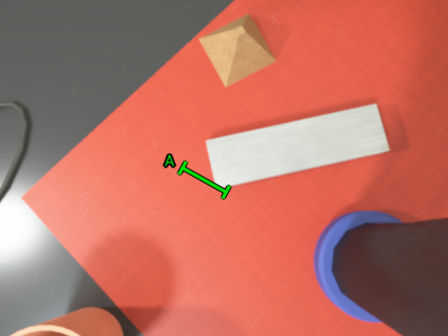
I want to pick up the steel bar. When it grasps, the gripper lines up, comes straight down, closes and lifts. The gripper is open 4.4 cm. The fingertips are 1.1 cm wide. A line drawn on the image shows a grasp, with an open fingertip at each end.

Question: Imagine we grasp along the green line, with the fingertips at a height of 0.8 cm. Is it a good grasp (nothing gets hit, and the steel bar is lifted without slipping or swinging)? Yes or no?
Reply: No
